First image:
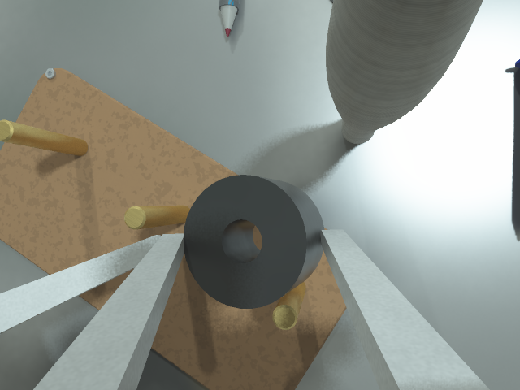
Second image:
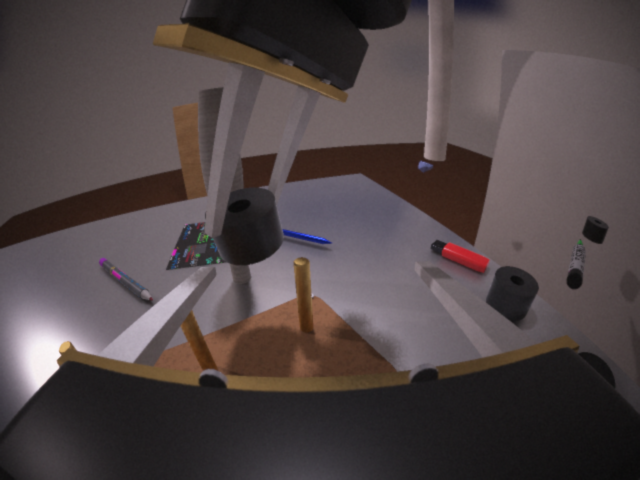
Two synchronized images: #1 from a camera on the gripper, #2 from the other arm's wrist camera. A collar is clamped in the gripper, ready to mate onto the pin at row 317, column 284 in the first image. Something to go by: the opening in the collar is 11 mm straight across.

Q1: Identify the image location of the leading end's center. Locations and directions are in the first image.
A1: [269, 235]
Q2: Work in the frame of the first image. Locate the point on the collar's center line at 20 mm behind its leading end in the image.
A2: [244, 240]
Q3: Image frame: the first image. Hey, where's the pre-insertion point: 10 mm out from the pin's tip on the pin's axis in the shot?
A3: [280, 327]
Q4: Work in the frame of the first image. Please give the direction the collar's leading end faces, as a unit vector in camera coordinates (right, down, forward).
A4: [0.35, 0.02, 0.94]
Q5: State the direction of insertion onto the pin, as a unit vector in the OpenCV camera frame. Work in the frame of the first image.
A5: [0.17, 0.02, 0.99]
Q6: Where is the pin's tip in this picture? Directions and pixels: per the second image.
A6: [301, 260]
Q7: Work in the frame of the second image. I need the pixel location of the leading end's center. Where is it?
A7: [251, 242]
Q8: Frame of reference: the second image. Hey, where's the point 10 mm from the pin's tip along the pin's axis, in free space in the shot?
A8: [300, 242]
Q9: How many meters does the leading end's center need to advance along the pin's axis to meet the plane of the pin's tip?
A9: 0.006 m
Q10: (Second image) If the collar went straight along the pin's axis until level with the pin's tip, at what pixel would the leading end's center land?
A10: [252, 253]
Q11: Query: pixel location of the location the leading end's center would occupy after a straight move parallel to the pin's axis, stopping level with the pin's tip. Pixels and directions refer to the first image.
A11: [272, 233]
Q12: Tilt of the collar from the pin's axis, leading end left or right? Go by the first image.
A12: right
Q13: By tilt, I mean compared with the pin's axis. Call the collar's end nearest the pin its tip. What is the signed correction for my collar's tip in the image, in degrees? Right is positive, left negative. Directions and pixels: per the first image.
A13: -11°
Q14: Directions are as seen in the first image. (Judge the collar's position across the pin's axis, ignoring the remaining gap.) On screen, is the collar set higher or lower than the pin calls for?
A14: higher
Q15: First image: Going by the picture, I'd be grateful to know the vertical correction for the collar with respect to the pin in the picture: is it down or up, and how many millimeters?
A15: Down, 26 mm
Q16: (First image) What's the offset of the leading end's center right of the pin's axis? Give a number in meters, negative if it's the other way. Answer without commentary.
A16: -0.004
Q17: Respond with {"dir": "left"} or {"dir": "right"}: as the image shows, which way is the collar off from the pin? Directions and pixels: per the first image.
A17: {"dir": "left"}
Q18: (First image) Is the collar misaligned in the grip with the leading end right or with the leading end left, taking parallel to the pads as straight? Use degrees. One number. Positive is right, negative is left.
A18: 21
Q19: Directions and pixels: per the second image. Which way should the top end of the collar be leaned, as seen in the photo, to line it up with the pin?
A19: Right
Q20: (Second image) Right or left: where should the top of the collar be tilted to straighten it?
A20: right
